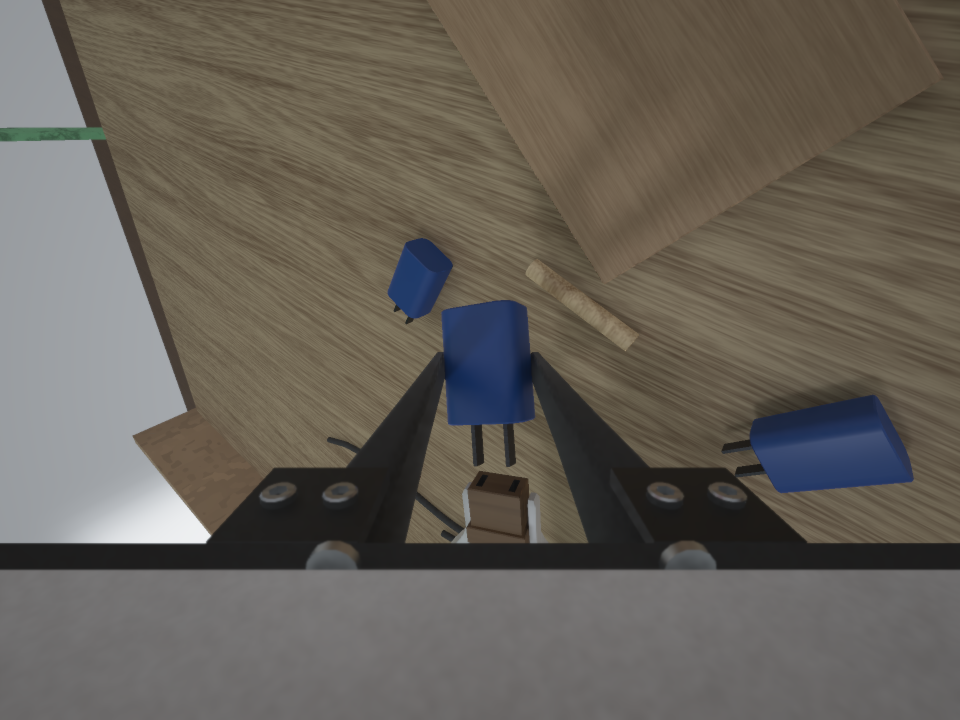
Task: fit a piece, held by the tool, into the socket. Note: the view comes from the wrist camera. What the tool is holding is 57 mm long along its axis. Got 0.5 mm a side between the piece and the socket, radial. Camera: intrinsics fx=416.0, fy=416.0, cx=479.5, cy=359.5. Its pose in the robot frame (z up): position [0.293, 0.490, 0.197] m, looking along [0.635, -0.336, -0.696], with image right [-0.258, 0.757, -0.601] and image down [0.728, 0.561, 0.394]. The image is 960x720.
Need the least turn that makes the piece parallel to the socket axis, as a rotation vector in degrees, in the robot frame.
[-8, 17, -14]
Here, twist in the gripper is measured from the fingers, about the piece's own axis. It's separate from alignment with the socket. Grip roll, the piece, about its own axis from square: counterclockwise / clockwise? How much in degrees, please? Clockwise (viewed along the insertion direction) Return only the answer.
clockwise, 25.2 degrees
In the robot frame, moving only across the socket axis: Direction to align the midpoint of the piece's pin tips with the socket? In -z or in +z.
-z
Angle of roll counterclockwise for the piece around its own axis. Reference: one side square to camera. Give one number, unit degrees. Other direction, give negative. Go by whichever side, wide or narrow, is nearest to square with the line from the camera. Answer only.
-23.9
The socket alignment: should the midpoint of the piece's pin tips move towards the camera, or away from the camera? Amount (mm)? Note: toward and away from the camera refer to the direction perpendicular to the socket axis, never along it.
away, 1.6 mm
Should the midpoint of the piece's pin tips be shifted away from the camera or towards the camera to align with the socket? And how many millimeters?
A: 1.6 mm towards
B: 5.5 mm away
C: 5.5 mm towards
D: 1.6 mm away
D
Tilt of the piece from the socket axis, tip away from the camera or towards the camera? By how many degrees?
towards, 23.7 degrees
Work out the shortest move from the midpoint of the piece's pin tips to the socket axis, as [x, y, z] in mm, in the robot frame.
[0.4, -0.3, -1.7]
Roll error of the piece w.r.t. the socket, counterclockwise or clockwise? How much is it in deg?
clockwise, 2.4 degrees
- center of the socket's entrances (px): [498, 483]
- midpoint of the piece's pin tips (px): [494, 465]
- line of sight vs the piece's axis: 80.1 degrees
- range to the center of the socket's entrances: 16.2 cm
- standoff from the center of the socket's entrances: 8.8 mm
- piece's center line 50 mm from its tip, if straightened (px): [483, 332]
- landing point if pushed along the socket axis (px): [496, 485]
